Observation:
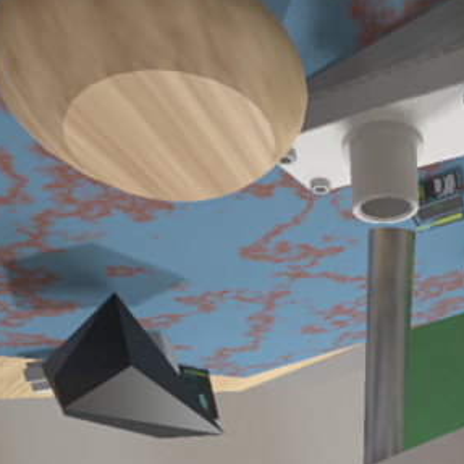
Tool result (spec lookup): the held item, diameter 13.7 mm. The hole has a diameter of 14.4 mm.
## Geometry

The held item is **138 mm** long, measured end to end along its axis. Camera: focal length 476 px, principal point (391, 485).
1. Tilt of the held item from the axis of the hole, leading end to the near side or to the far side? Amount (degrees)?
10 degrees to the near side
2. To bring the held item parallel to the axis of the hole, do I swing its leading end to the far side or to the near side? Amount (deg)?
10 degrees to the far side
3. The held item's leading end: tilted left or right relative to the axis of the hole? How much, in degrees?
5 degrees right
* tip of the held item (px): (391, 231)
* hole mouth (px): (385, 210)
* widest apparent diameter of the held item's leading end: 47 px
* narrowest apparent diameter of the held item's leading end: 9 px
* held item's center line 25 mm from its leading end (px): (388, 323)
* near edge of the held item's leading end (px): (391, 227)
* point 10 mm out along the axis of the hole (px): (387, 247)
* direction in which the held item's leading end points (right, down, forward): [0.04, -0.95, -0.32]
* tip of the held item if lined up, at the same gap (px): (386, 231)
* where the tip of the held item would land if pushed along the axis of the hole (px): (390, 211)
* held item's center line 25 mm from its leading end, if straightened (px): (395, 321)
